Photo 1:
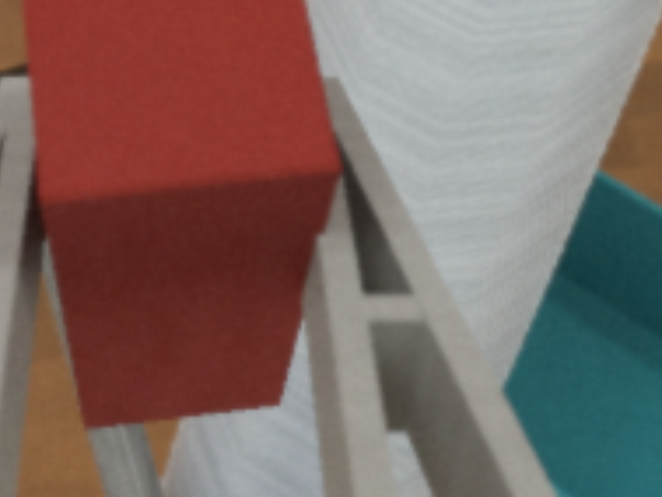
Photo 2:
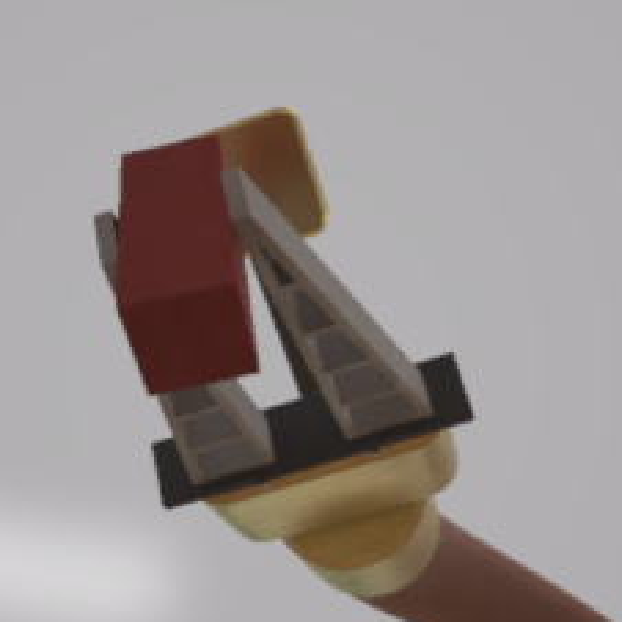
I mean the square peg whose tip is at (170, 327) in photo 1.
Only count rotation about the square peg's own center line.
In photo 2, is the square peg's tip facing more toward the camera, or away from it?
Toward

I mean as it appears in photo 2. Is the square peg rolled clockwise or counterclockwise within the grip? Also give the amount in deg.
7 degrees clockwise
